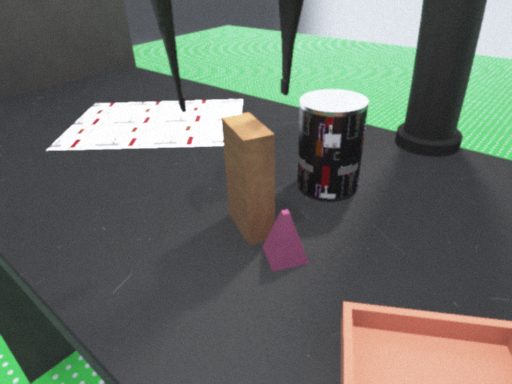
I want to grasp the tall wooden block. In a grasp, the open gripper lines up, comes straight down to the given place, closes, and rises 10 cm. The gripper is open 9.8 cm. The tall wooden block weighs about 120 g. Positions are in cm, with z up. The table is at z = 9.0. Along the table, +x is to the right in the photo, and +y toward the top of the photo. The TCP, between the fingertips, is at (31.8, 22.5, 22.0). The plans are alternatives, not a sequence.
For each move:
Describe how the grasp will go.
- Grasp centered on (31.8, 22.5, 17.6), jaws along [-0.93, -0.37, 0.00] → It's held firmly, and lifts cleanly.
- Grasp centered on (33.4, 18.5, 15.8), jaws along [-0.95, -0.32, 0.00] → It's held firmly, and lifts cleanly.
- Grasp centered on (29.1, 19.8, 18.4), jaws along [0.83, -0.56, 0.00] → A finger hits the tall wooden block on the way in.
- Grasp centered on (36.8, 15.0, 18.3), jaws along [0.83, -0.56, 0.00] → A finger hits the tall wooden block on the way in.
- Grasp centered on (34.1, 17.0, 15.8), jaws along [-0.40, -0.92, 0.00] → A finger catches its edge, and pushes it aside.
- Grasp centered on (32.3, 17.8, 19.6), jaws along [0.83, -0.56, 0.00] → It slips out as the fingers close.
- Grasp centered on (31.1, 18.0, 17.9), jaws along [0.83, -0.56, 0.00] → A finger catches its edge, and pushes it aside.
